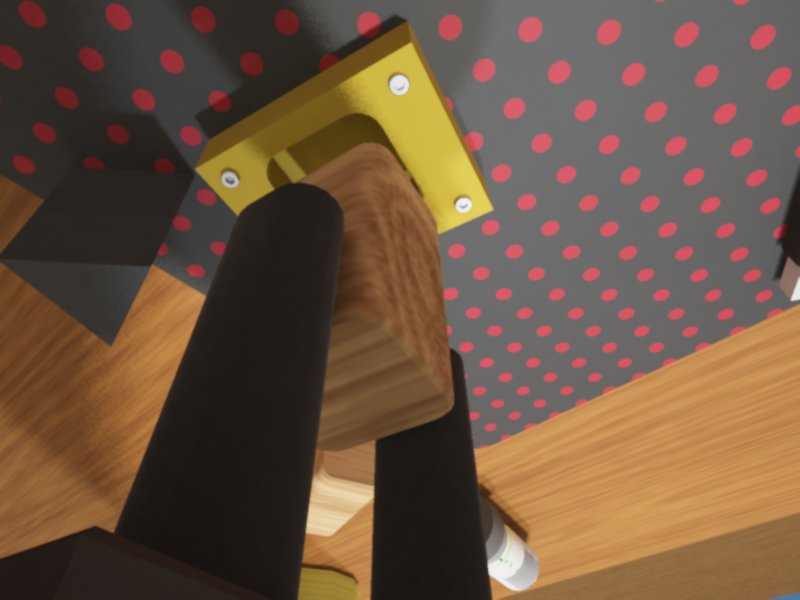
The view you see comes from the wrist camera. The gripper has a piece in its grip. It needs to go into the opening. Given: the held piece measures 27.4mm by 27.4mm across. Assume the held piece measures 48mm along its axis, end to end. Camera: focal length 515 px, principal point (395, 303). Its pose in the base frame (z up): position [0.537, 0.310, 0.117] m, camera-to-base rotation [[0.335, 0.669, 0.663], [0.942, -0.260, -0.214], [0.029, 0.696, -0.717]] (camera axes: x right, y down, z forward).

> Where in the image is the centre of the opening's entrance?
(345, 187)
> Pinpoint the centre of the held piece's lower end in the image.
(359, 213)
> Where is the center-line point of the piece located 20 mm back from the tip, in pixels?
(354, 273)
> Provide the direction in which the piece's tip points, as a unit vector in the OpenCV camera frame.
[0.00, -0.69, 0.73]
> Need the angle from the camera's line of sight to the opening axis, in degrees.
32
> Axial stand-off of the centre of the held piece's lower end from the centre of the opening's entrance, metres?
0.0091 m
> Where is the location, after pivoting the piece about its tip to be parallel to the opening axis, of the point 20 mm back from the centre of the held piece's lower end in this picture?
(357, 274)
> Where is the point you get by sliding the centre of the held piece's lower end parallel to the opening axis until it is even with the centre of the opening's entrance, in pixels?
(360, 191)
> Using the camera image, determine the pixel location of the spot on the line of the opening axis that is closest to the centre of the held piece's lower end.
(344, 209)
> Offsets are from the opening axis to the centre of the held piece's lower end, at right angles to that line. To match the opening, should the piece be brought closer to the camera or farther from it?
Closer
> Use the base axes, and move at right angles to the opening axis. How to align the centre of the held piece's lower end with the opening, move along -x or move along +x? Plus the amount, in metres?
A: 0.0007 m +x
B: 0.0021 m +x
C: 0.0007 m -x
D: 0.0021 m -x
D
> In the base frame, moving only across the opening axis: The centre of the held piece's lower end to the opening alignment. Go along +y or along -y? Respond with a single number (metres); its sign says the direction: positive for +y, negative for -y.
-0.0027
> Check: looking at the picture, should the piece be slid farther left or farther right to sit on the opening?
Farther left
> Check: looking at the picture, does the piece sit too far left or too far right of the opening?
Too far right
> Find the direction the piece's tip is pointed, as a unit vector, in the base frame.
[0.02, 0.02, -1.00]
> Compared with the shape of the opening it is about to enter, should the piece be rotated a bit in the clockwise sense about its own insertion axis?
Yes
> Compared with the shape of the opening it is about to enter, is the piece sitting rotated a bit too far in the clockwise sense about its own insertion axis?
No
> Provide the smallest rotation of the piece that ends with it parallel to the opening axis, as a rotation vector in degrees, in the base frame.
[-1, 1, 0]
